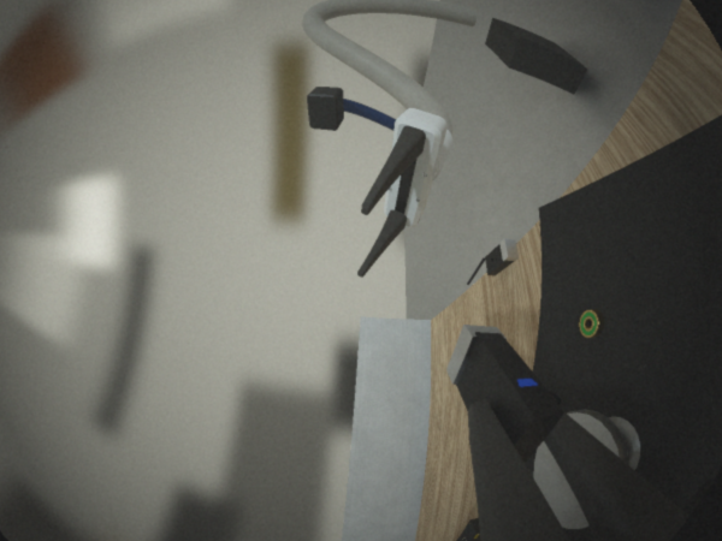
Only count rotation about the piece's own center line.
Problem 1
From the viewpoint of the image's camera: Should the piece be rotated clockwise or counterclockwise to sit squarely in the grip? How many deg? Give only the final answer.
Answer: counterclockwise, 8°

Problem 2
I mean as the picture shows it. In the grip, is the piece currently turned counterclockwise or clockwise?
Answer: clockwise

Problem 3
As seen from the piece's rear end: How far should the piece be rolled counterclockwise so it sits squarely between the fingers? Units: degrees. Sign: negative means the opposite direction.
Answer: 8
